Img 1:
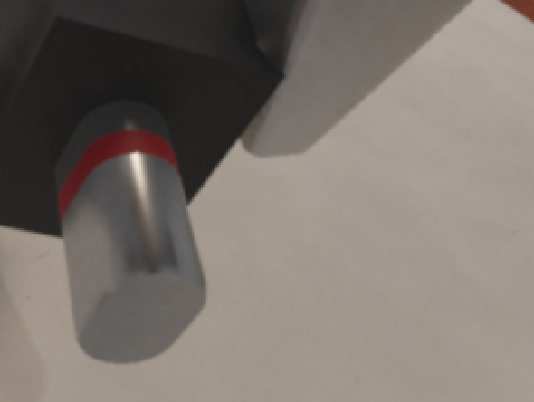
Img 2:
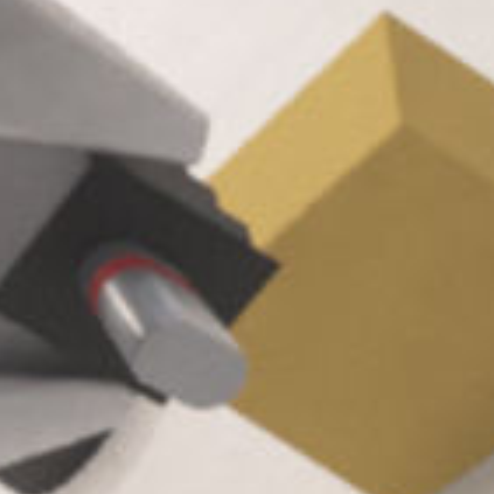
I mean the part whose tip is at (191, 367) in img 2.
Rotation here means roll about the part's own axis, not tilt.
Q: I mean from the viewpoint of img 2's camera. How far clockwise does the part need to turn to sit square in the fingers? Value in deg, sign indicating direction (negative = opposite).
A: -22

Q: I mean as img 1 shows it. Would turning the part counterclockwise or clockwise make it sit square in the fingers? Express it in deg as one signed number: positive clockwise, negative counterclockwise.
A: -22
